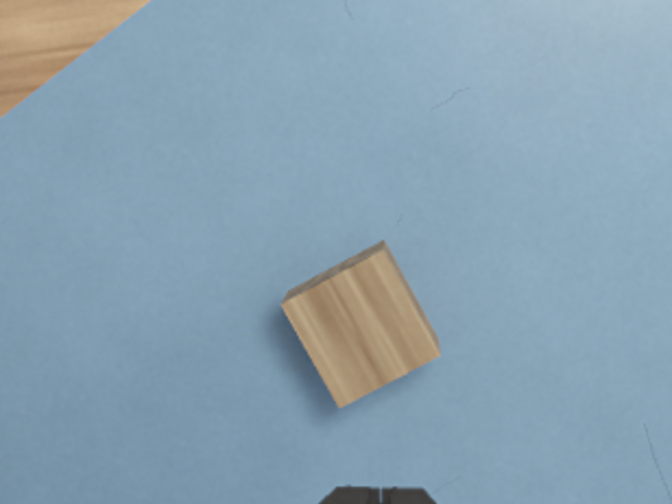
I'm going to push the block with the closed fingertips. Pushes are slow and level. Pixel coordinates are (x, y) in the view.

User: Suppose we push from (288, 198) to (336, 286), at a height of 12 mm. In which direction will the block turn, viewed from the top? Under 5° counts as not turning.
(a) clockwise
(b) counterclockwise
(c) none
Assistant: c
